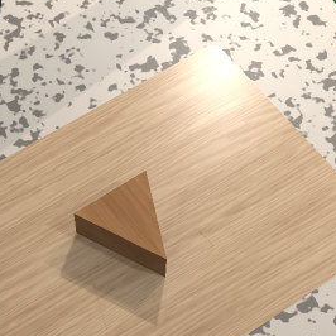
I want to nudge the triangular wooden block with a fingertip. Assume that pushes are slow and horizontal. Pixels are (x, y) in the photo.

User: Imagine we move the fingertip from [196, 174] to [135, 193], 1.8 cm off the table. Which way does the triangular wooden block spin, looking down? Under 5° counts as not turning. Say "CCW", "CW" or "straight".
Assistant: CCW
